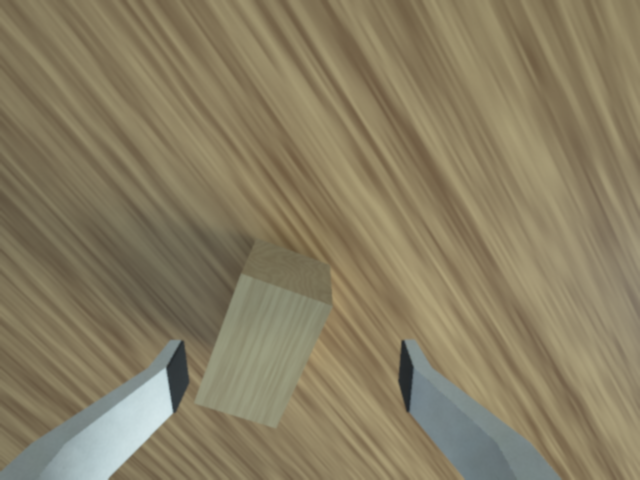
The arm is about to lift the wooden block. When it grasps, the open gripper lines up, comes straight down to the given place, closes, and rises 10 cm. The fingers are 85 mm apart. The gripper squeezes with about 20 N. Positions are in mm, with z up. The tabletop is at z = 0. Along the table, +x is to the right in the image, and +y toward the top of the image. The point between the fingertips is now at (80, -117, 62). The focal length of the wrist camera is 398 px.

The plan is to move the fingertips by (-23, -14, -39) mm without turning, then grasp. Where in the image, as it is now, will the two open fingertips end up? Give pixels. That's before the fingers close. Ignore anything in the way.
(169, 336) and (338, 335)

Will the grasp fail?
No.
